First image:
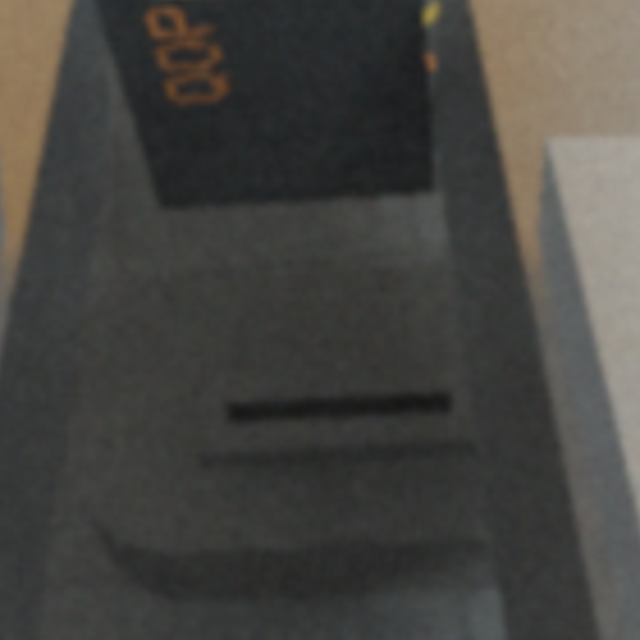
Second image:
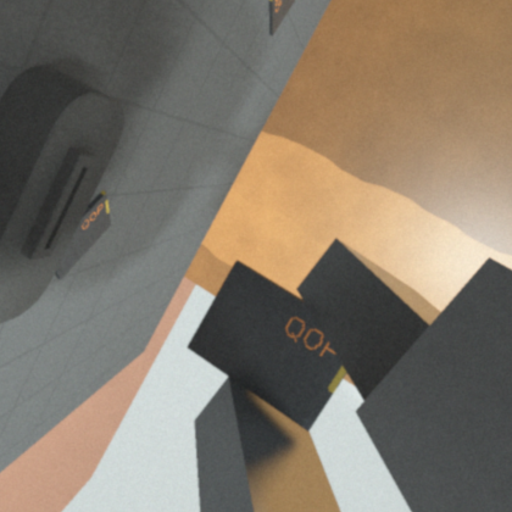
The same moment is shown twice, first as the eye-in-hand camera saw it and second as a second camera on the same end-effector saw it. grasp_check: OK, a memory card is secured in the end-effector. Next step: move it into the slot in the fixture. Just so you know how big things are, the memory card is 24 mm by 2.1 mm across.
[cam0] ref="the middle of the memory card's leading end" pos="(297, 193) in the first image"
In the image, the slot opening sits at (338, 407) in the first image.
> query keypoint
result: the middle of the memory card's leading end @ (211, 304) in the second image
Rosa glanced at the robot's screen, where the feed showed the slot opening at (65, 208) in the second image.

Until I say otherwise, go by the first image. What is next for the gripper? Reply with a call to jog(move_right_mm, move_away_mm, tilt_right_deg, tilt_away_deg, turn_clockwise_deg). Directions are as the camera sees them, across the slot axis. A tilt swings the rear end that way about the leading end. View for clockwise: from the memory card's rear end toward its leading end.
jog(0.0, 0.1, 0, 0, 0)
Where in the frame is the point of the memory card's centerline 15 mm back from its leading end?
(279, 96)
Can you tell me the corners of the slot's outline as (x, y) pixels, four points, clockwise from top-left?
(226, 402), (451, 391), (453, 412), (226, 423)
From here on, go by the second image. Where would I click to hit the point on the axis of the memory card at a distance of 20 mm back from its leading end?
(287, 353)
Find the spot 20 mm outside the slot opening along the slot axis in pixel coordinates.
(127, 248)
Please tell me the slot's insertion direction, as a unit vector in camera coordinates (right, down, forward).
[-0.83, -0.49, 0.27]
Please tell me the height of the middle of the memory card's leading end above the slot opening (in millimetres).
45
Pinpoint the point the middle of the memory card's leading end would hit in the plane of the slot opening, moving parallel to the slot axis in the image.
(65, 208)
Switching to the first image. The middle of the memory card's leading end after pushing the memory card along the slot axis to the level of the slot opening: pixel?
(338, 408)
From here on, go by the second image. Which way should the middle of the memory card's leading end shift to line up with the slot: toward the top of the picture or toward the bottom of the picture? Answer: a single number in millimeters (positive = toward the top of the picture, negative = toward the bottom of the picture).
0
